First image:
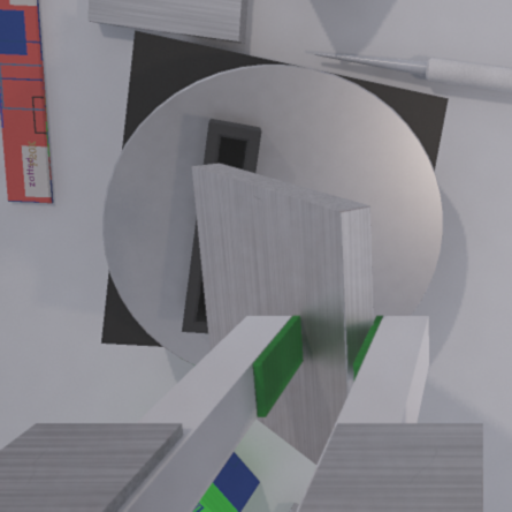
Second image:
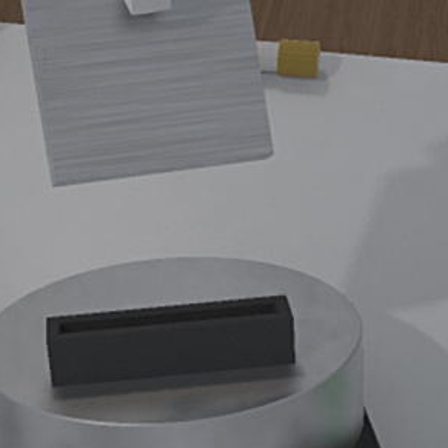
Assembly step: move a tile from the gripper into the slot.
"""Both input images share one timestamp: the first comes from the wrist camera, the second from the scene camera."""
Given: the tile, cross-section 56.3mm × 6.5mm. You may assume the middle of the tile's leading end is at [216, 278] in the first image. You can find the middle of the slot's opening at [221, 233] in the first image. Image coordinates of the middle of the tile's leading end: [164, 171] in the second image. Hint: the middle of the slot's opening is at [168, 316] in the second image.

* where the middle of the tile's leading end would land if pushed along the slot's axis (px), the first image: [220, 239]
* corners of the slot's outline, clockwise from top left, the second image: [59, 320], [274, 300], [278, 311], [59, 332]
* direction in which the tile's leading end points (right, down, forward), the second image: [0.16, 0.99, 0.03]
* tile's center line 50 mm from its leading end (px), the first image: [333, 340]
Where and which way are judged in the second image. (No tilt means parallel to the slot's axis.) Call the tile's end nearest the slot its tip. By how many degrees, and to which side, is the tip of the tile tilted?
5° to the right
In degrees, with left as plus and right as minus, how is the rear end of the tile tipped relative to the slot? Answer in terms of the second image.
+5°
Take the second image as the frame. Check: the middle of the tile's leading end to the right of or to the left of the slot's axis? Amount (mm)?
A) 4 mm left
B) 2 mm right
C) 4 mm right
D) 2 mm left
B
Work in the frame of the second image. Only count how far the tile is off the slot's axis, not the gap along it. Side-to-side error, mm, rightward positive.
2 mm
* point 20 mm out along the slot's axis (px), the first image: [219, 250]
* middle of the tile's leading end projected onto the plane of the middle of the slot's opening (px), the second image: [175, 315]
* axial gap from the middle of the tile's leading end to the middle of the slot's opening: 40 mm
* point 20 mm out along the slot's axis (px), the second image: [162, 245]
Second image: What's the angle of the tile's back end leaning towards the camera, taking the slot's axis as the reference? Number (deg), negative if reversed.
-27
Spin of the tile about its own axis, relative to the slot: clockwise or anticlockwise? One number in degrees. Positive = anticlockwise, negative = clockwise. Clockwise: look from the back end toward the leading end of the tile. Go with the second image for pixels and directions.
12
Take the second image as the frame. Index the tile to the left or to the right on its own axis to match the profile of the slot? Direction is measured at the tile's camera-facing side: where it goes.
left
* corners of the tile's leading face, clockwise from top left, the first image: [191, 166], [218, 163], [238, 377], [213, 386]
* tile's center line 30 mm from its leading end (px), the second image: [144, 51]
